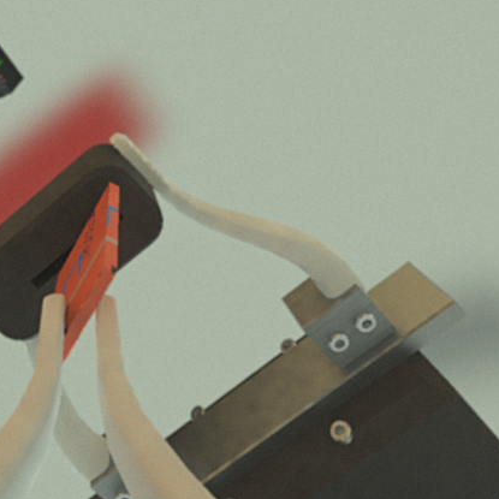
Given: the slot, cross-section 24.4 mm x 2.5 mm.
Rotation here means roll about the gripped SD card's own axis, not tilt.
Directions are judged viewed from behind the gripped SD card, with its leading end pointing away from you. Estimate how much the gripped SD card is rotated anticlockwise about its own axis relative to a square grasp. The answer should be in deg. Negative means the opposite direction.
-26
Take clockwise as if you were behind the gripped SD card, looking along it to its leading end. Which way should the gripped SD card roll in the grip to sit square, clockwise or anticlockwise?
Anticlockwise
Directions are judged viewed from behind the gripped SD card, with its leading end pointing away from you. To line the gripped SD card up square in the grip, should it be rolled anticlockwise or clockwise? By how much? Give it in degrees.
Anticlockwise, 26 degrees
